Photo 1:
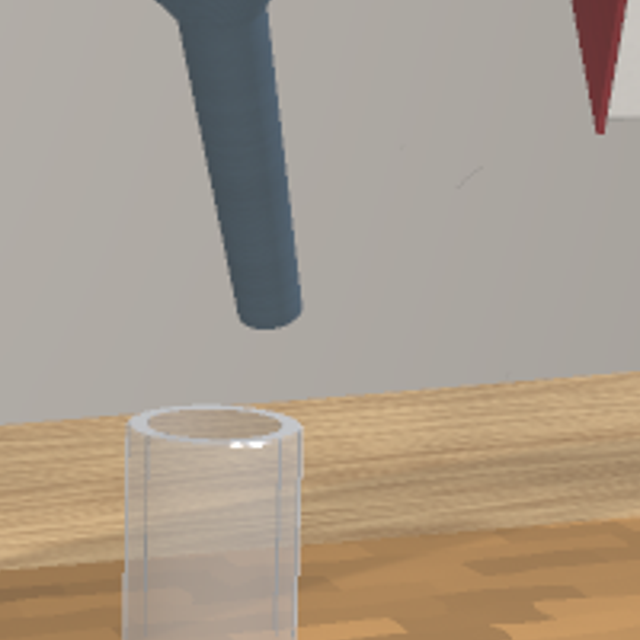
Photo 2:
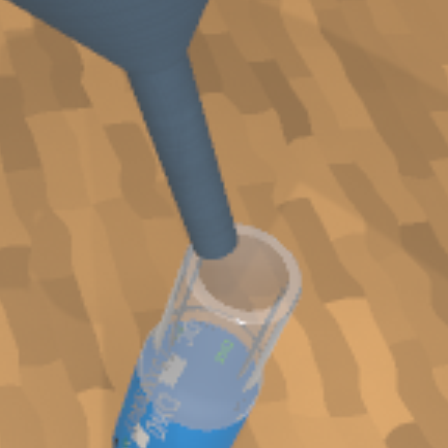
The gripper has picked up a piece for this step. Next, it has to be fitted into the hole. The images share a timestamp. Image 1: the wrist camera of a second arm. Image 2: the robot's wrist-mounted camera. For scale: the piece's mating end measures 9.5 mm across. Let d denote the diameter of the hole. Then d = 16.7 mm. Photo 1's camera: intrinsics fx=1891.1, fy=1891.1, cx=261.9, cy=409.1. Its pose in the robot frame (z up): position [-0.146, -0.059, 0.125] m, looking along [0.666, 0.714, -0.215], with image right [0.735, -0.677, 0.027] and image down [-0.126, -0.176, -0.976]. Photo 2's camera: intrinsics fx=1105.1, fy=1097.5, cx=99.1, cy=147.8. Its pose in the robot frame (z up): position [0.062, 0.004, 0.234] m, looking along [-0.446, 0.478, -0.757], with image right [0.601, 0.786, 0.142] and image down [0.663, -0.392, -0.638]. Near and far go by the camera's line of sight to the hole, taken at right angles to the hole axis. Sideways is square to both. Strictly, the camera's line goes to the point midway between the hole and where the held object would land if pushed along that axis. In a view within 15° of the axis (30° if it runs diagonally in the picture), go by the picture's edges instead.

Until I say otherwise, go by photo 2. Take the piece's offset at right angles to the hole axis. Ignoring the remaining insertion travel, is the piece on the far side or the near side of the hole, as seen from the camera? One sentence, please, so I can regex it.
It is on the near side.
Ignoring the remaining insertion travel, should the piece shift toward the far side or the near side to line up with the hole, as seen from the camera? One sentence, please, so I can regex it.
It should shift toward the far side.
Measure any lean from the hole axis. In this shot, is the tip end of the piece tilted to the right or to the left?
It's tilted to the right.
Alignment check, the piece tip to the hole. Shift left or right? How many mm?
Right, 6 mm
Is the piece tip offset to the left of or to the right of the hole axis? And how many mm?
Left, 6 mm
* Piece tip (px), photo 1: (270, 310)
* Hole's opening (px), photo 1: (214, 423)
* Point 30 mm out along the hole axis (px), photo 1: (220, 177)
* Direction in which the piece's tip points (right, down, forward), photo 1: [0.13, 0.78, 0.62]
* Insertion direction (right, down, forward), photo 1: [-0.03, 0.98, 0.21]
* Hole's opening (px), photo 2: (243, 271)
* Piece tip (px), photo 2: (215, 243)
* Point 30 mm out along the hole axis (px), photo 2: (289, 167)
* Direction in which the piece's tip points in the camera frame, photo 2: [0.29, 0.75, 0.59]
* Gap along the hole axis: 16 mm
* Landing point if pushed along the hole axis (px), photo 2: (196, 293)
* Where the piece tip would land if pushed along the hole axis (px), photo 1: (266, 440)
